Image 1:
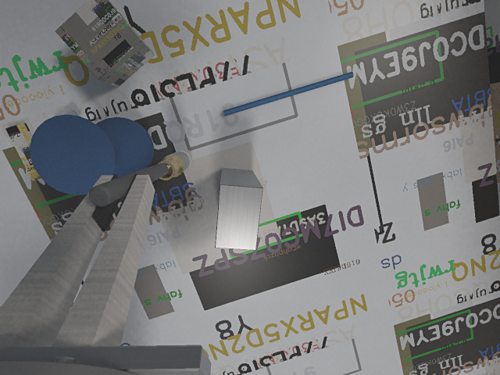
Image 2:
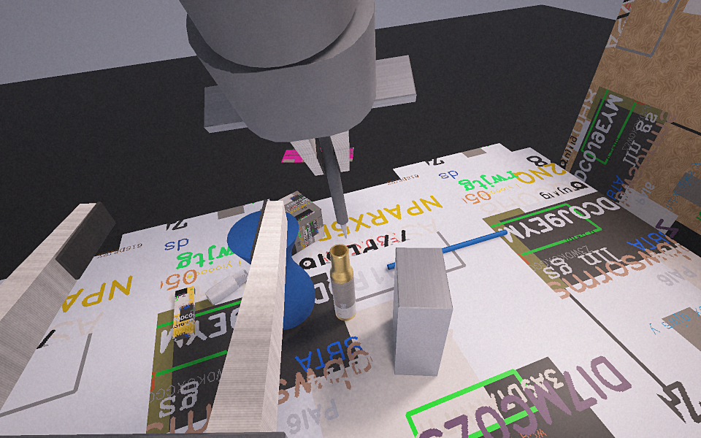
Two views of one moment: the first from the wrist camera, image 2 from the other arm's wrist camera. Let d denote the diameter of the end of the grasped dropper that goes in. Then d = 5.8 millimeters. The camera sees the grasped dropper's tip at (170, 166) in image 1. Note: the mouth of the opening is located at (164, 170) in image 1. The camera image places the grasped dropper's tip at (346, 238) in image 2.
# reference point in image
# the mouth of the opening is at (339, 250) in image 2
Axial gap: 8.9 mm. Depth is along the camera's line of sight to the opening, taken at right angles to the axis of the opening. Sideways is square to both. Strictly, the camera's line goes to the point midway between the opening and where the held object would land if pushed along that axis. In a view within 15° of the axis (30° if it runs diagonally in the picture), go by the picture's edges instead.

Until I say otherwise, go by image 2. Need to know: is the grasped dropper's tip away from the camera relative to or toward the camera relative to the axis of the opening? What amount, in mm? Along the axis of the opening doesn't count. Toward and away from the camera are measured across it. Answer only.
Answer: Away, 5 mm

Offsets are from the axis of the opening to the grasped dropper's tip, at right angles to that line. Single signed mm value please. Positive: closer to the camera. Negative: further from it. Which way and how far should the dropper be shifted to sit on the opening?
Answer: 5

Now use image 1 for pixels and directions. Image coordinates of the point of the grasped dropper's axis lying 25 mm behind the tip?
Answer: (159, 170)

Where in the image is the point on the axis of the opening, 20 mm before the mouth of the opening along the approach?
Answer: (158, 174)

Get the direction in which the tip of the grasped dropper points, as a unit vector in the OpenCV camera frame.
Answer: [0.00, -0.21, 0.98]

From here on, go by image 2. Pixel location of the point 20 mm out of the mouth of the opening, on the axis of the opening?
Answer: (337, 232)

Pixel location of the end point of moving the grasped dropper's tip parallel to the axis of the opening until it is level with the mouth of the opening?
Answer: (346, 245)

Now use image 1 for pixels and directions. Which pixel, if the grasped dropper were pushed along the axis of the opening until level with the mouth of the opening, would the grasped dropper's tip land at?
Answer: (172, 164)

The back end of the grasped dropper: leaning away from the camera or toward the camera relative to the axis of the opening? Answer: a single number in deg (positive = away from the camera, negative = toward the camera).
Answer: +4

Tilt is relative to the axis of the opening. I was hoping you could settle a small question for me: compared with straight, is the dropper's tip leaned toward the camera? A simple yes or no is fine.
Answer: Yes
